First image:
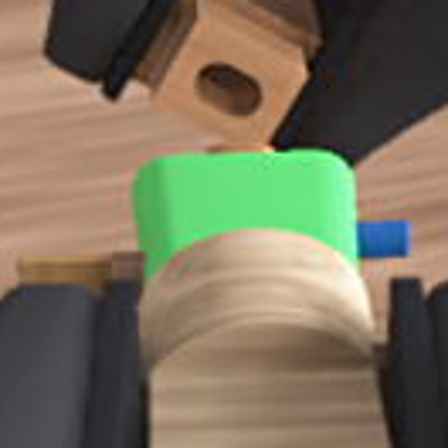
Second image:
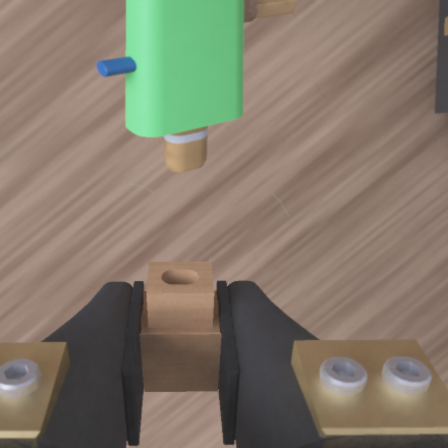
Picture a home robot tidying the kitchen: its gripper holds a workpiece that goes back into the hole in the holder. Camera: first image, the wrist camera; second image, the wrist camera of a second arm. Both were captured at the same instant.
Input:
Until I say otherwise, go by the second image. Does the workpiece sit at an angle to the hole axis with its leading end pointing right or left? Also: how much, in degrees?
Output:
0 degrees
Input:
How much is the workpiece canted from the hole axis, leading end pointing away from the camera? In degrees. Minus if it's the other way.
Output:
0
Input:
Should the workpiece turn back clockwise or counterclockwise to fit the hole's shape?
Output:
clockwise
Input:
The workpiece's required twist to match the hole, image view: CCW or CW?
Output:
CW
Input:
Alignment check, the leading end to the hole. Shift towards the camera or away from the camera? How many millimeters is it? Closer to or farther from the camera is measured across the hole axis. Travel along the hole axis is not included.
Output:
away, 2 mm
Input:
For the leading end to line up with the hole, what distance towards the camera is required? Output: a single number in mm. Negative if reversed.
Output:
-2
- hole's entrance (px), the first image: [228, 90]
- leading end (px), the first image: [239, 162]
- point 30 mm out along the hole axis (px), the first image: [241, 229]
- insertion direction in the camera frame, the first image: [-0.07, -0.47, 0.88]
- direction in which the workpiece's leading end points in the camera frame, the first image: [-0.07, -0.47, 0.88]
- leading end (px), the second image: [185, 165]
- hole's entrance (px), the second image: [180, 276]
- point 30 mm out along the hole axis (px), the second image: [179, 106]
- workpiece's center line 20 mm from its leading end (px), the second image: [186, 12]
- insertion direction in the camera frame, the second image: [0.00, 0.78, 0.63]
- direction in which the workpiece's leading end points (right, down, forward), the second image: [0.00, 0.78, 0.63]
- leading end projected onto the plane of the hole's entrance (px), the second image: [185, 283]
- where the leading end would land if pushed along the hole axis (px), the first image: [230, 68]
